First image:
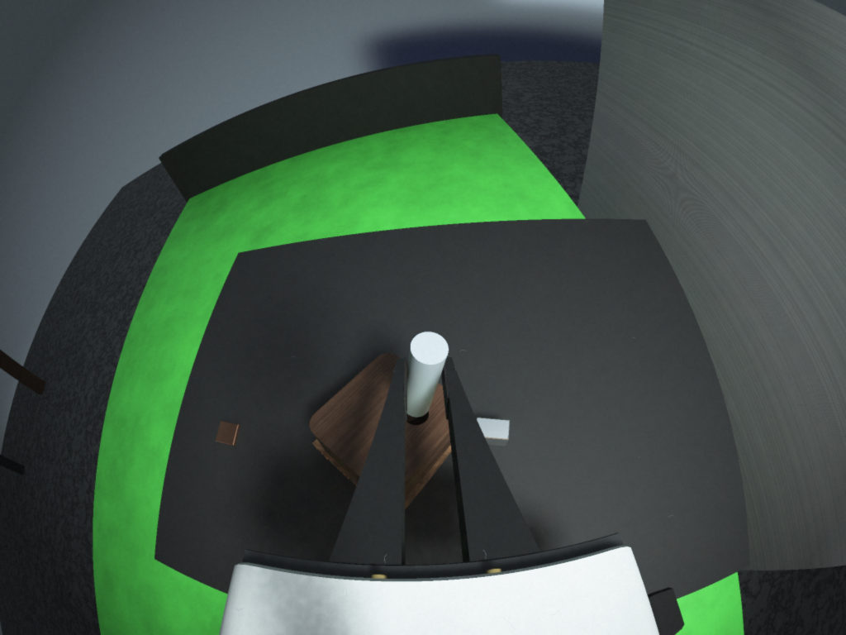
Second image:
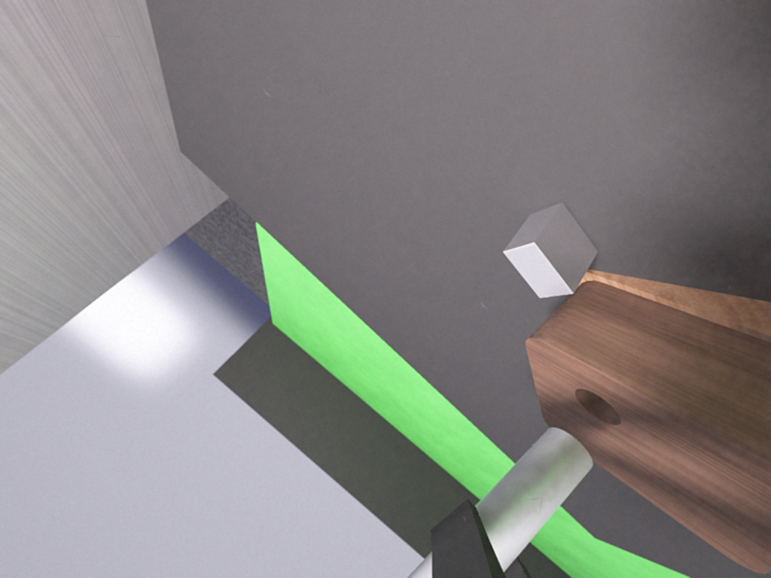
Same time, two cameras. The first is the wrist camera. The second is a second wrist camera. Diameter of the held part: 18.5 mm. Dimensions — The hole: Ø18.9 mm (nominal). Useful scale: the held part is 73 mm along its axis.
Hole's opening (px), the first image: (416, 413)
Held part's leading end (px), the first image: (416, 404)
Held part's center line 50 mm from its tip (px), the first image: (424, 369)
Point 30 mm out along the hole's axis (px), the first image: (414, 393)
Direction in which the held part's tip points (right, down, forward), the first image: [-0.11, 0.59, 0.80]
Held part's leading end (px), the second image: (568, 448)
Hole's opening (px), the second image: (597, 406)
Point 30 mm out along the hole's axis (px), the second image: (550, 462)
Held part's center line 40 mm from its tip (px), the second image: (497, 527)
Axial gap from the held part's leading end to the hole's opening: 22.0 mm
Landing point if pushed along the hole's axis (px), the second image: (603, 406)
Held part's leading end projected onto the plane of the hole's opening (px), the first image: (416, 418)
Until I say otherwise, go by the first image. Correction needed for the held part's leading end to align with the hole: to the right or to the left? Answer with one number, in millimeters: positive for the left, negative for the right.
0.5
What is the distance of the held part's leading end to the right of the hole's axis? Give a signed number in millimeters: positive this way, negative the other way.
0.5
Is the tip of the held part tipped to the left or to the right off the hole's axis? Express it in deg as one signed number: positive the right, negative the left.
-6.0
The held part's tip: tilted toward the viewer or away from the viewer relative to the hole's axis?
Away
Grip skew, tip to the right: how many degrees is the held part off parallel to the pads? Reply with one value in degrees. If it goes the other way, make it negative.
-6.2
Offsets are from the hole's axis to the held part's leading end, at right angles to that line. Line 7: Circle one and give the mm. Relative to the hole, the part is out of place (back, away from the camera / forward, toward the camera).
Forward, toward the camera, 4.0 mm
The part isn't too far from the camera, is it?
No, it isn't.
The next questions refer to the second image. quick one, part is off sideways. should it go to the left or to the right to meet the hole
to the left
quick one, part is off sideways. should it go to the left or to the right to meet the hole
to the left
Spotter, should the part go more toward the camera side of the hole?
No
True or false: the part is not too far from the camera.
True
